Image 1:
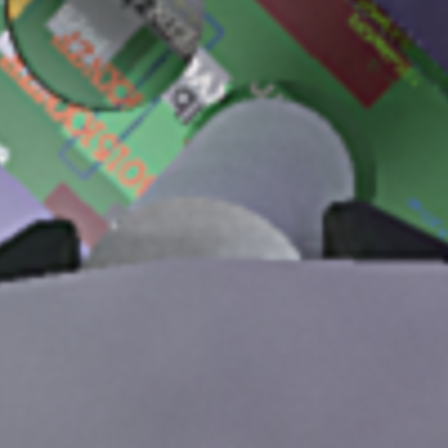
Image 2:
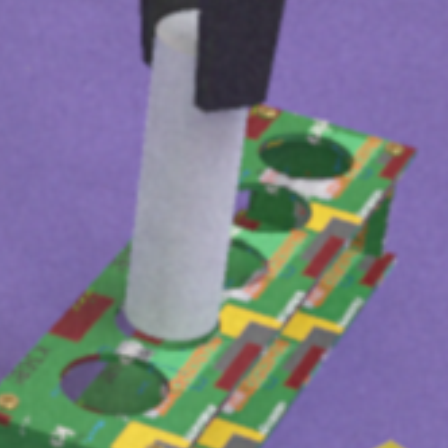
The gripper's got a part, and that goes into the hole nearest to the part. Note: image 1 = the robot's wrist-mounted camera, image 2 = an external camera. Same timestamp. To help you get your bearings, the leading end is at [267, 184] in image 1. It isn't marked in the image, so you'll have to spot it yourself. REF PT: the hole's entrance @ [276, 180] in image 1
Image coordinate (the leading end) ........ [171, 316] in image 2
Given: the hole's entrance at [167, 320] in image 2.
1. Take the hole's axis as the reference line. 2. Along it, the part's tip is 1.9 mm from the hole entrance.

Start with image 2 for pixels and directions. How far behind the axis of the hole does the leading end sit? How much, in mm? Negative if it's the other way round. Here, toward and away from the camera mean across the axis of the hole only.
-0.9
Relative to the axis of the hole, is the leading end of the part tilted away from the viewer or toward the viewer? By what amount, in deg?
0°
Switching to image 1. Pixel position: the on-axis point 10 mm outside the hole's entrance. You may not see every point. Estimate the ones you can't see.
[270, 192]
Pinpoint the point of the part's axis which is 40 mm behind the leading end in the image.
[237, 240]
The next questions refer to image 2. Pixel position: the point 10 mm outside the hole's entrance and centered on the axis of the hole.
[171, 287]
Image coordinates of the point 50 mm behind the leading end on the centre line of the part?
[192, 144]
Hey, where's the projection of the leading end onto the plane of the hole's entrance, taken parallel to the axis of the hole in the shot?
[170, 323]
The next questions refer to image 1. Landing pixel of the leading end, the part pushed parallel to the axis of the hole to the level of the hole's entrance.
[269, 181]
